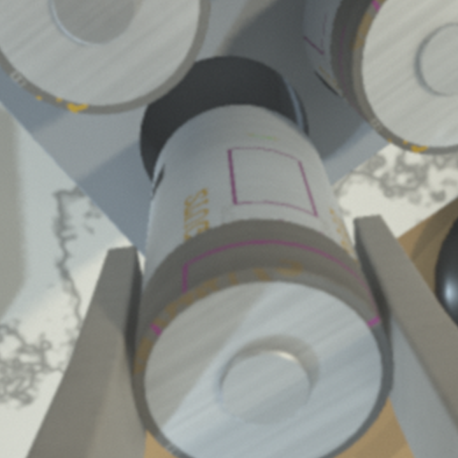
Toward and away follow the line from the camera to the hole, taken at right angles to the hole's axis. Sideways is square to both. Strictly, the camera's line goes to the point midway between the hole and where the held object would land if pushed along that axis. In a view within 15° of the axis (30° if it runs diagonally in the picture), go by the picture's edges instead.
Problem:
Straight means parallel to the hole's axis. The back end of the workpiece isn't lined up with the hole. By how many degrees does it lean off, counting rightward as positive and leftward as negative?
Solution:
-6°

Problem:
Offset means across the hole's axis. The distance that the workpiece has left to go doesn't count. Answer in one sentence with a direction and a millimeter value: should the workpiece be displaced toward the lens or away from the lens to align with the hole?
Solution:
It should be displaced 6 mm toward the lens.

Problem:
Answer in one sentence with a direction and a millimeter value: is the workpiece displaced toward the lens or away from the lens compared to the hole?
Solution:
It is displaced 6 mm away from the lens.
